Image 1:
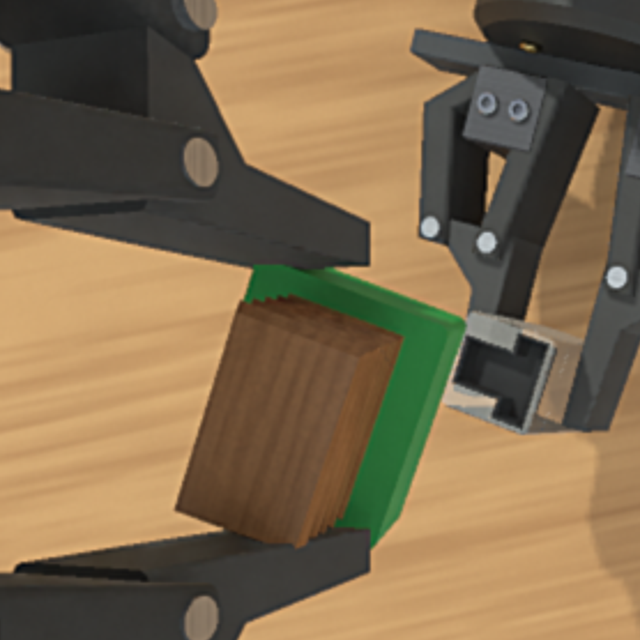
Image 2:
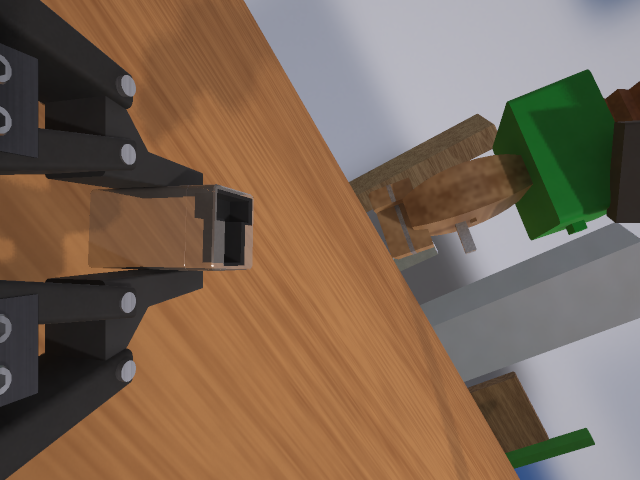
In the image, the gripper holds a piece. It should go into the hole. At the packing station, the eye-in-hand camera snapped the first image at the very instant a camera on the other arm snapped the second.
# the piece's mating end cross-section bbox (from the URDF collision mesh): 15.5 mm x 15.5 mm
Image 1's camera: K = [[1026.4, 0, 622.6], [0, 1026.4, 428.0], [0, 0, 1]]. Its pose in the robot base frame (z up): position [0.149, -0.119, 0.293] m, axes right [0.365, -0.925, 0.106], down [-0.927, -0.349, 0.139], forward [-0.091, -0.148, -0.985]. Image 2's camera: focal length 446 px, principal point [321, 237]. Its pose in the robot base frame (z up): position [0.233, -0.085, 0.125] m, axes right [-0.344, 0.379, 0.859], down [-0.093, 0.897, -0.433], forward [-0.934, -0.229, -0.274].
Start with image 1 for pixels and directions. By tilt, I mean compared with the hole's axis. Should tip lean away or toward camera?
toward
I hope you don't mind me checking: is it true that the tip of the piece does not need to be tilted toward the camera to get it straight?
No
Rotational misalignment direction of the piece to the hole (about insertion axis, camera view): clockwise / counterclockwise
clockwise
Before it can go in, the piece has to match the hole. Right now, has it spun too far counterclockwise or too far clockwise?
clockwise
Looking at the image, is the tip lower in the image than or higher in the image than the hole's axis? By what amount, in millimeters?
0.4 mm lower
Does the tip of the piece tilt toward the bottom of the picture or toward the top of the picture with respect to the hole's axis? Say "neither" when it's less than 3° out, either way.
Up
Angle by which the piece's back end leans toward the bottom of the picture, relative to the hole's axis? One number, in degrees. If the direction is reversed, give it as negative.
+8
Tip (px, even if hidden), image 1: [398, 366]
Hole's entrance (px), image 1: [496, 372]
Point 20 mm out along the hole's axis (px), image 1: [452, 368]
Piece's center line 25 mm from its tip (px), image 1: [361, 385]
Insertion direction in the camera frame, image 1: [0.32, -0.01, 0.95]
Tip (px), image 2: [383, 229]
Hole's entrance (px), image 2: [235, 229]
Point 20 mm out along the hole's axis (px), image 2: [305, 229]
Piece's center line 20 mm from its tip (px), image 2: [465, 199]
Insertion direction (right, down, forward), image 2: [-0.95, 0.00, 0.31]
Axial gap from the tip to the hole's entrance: 39.6 mm
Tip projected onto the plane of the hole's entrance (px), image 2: [236, 229]
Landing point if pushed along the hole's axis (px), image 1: [496, 374]
